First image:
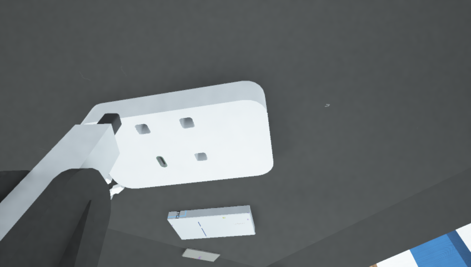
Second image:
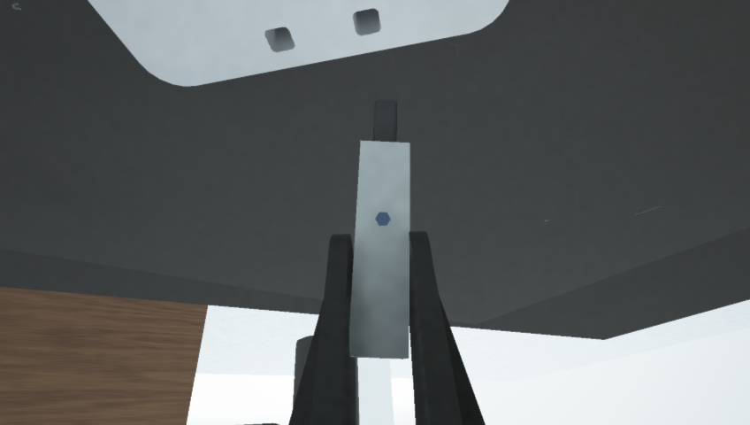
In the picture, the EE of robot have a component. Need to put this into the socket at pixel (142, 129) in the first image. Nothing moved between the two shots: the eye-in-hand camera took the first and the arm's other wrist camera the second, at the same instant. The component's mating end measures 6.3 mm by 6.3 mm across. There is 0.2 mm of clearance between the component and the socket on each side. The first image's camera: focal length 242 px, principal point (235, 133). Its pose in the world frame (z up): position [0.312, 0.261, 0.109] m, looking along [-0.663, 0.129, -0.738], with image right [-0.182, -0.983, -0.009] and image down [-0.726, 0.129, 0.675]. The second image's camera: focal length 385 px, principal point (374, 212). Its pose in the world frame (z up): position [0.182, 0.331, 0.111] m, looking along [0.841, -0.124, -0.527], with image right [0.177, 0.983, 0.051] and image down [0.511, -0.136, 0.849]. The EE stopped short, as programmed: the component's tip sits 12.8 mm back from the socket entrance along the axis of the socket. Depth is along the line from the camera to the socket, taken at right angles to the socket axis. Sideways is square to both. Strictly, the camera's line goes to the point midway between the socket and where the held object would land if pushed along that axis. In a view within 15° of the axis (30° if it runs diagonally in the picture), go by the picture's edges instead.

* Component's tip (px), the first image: (113, 119)
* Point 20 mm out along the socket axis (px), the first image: (129, 158)
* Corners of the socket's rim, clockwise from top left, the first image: (133, 125), (146, 123), (151, 133), (139, 134)
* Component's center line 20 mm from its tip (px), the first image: (93, 146)
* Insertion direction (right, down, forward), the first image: [0.01, -0.67, 0.74]
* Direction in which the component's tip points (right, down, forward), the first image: [-0.08, -0.53, 0.84]
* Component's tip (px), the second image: (385, 106)
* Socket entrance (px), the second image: (367, 22)
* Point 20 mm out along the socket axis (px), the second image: (370, 73)
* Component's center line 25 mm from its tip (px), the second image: (382, 187)
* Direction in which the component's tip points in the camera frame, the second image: [0.04, -0.93, 0.37]
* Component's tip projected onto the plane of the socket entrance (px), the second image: (382, 76)
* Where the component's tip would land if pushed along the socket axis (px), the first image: (123, 102)
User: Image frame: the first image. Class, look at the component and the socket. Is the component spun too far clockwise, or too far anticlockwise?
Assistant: clockwise
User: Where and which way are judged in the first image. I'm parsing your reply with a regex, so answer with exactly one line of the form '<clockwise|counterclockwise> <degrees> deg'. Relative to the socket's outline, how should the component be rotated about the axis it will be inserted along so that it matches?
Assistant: counterclockwise 11.7 deg
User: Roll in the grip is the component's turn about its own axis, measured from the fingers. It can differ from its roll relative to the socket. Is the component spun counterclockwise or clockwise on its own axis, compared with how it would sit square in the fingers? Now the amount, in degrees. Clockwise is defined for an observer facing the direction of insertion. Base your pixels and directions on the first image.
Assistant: Clockwise, 2.8°
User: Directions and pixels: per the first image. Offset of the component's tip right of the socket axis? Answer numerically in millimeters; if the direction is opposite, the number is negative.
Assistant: -13.2
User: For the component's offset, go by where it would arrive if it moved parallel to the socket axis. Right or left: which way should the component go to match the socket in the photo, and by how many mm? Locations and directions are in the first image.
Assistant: Right, 13.2 mm
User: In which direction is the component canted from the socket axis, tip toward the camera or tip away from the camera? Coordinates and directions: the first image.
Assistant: Away
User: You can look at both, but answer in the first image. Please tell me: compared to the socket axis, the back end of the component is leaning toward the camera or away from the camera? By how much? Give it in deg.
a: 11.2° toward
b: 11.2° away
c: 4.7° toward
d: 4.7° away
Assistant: a
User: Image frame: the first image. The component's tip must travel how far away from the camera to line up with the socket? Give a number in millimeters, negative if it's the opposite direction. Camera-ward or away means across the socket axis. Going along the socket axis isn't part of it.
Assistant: 11.4
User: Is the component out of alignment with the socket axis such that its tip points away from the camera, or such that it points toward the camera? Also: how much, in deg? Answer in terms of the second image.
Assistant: Toward, 9.8°
